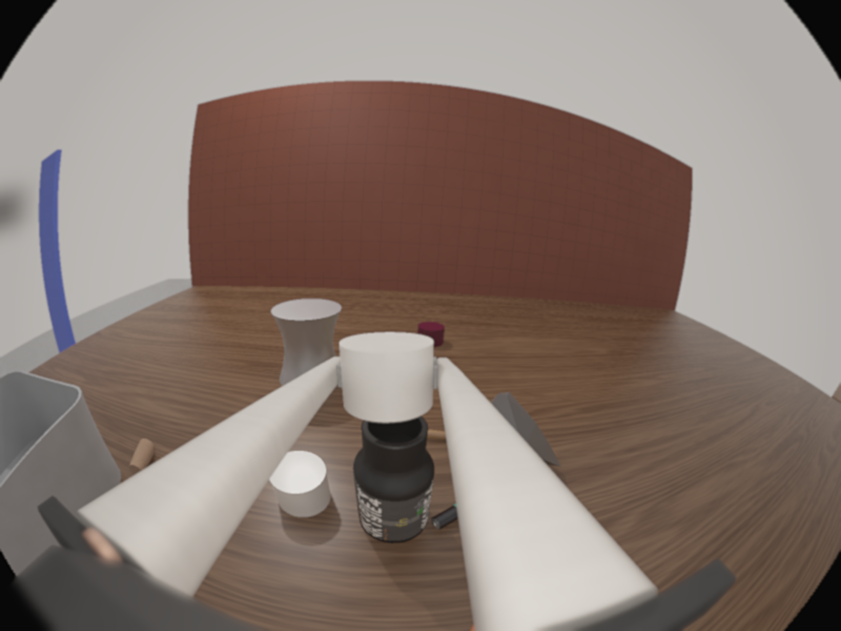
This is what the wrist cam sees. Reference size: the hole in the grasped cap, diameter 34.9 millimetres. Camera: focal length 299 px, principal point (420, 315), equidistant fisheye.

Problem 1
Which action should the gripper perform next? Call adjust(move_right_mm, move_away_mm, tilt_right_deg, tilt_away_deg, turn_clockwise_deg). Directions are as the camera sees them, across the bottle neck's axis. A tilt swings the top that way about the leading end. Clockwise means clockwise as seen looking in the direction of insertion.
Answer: adjust(3.4, 10.4, 3, -11, 0)

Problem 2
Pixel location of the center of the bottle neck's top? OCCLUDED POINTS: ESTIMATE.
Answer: (394, 425)

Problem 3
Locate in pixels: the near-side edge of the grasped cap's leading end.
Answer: (386, 422)

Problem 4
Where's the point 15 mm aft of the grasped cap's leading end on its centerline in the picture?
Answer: (387, 370)

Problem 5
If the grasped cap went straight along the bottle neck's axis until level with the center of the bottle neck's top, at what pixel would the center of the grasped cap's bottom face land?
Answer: (387, 438)

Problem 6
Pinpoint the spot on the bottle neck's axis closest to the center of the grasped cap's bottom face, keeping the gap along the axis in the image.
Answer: (395, 390)
